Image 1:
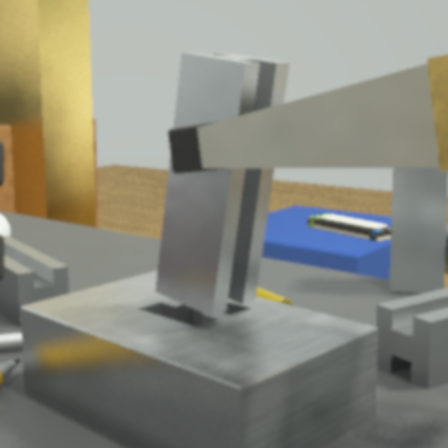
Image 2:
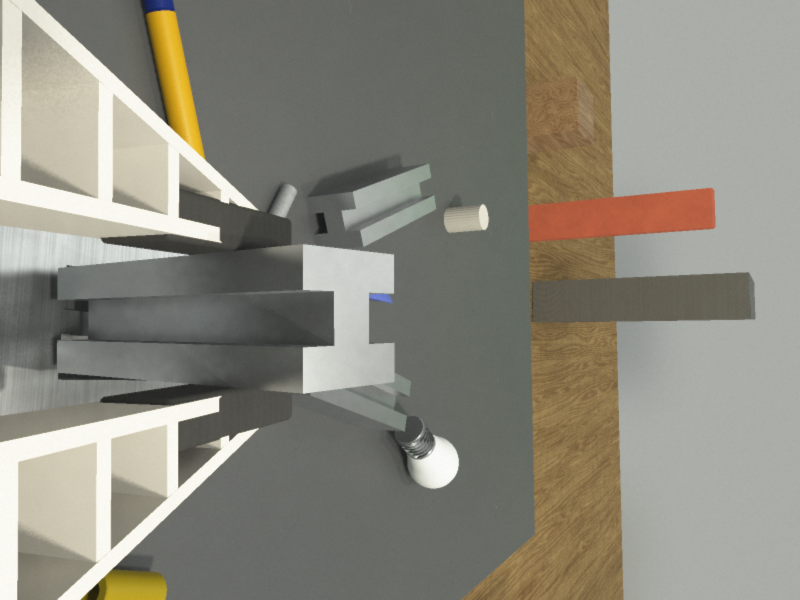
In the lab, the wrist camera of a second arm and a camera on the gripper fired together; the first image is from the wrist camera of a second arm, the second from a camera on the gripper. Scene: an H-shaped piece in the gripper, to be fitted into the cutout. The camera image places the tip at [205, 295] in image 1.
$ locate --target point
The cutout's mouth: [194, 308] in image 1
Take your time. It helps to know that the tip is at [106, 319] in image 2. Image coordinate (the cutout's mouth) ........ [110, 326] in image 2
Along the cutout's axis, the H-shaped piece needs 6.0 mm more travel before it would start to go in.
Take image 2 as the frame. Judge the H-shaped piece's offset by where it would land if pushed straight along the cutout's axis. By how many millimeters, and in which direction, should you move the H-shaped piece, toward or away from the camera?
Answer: 6.0 mm away from the camera

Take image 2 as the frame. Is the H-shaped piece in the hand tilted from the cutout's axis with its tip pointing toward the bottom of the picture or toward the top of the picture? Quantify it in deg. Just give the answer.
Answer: up, 0.6°

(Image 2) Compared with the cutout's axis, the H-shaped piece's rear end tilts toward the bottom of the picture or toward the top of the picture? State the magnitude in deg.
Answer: down, 0.6°

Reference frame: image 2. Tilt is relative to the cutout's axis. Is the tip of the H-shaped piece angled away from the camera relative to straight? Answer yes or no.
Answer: yes

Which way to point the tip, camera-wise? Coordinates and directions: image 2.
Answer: Toward the camera.

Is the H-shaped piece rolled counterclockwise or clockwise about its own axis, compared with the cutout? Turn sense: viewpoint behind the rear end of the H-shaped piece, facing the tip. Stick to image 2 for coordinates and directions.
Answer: counterclockwise

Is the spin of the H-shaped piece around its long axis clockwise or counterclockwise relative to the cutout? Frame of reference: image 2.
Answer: counterclockwise

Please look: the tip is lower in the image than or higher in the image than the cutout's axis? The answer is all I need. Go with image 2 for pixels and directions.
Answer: higher

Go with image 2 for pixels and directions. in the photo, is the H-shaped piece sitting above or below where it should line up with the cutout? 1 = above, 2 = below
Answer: 1

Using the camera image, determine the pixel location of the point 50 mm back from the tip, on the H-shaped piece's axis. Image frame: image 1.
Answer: [224, 150]

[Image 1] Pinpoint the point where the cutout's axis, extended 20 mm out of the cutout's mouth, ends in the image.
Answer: [193, 251]

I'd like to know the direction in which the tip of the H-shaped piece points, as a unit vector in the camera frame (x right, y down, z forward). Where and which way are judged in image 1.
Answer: [-0.09, 0.96, 0.25]

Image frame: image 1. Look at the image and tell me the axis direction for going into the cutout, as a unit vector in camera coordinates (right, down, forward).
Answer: [0.03, 0.99, 0.16]

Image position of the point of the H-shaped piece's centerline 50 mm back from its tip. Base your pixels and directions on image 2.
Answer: [241, 319]

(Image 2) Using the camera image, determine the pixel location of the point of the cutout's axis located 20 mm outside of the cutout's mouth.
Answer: [166, 325]

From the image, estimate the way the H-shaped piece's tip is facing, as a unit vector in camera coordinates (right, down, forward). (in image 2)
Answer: [-0.80, 0.02, 0.60]

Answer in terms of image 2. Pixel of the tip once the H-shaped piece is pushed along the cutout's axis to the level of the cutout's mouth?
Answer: [90, 320]

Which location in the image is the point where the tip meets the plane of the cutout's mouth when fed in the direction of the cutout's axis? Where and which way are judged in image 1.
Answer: [205, 313]
